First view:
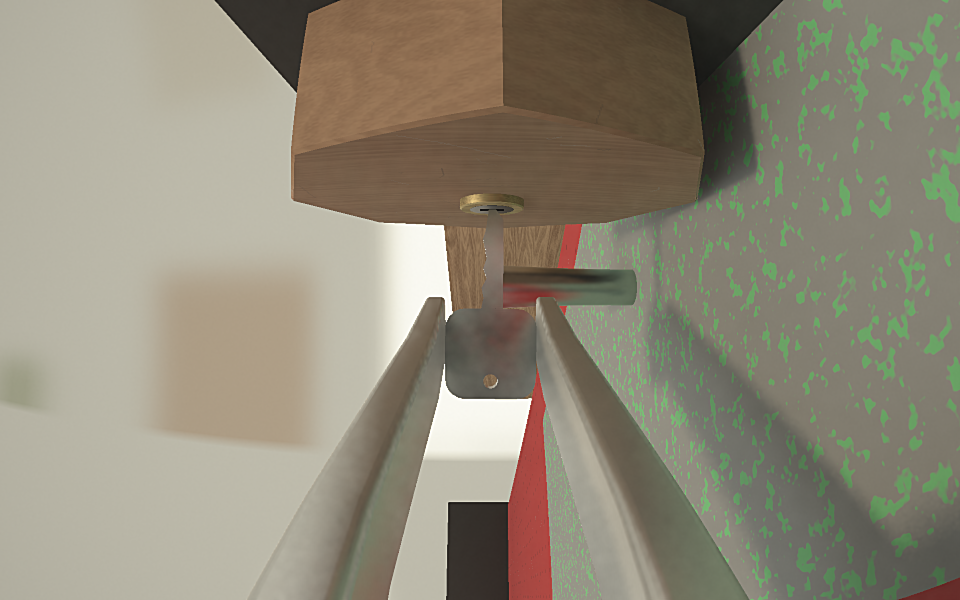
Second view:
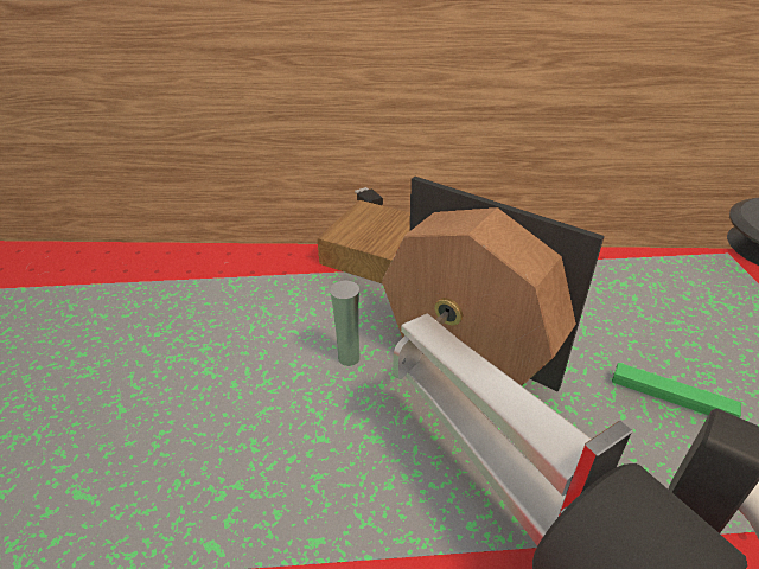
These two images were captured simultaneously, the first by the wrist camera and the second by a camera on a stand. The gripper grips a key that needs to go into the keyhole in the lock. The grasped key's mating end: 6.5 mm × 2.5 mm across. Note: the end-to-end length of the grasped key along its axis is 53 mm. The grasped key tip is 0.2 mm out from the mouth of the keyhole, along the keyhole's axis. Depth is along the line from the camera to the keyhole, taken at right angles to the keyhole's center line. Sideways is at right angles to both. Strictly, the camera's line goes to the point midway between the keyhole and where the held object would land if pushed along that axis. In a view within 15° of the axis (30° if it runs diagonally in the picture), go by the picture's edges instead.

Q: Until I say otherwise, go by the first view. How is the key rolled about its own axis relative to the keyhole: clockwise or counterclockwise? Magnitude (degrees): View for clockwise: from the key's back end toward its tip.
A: 0 deg
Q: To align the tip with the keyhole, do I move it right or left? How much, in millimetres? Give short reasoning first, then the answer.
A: Tip at (492, 210), keyhole at (491, 209)
Gap along the axis ≈ 0.2 mm
Pushed straight in, it lands at (492, 209)
Its miss has a component of 0.3 px right
Scale that way ≈ 3.51 px/mm
Offset = 0.3 / 3.51 = 0.1 mm
So: left, 0.1 mm
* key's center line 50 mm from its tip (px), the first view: (490, 386)
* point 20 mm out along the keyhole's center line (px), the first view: (492, 279)
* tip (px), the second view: (447, 313)
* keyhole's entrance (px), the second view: (447, 313)
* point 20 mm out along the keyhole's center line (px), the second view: (429, 331)
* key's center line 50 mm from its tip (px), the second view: (399, 361)
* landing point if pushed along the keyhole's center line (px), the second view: (447, 313)
